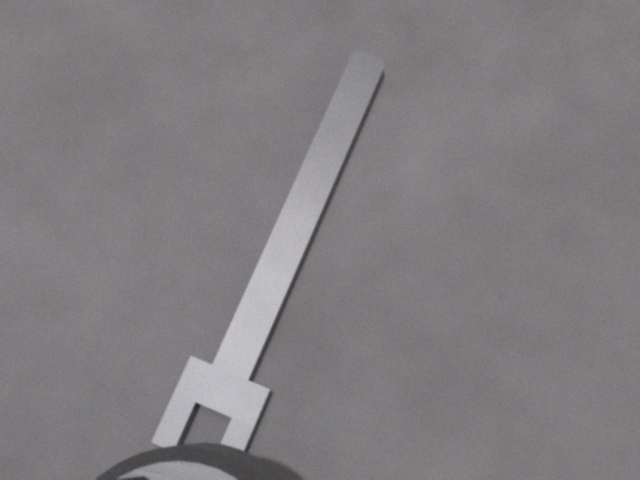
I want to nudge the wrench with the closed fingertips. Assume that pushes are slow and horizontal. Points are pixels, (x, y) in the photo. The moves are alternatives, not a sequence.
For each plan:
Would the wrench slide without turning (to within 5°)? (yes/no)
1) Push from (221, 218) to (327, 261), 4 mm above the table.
no
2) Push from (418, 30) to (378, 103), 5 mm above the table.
yes
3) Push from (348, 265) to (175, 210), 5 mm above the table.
no
